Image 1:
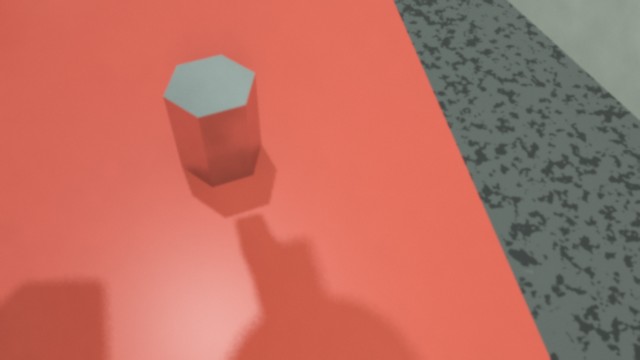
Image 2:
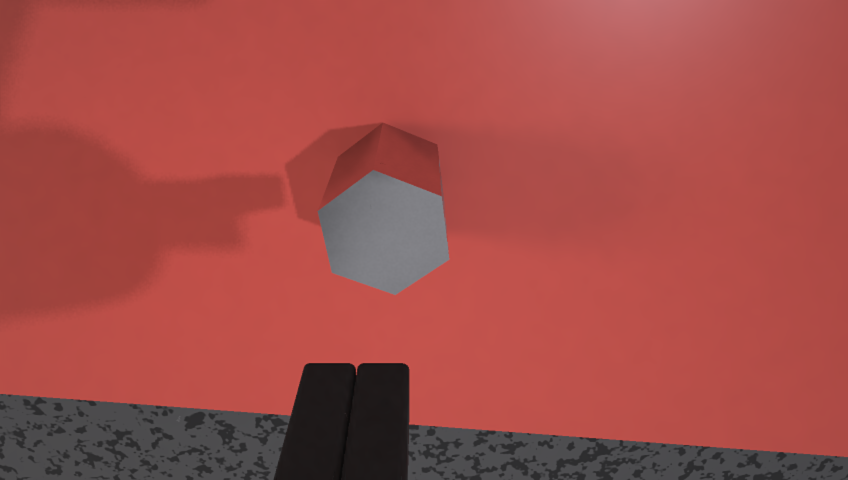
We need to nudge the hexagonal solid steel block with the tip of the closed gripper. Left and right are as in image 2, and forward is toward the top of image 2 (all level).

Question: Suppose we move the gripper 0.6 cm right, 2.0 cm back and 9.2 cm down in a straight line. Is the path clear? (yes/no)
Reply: no
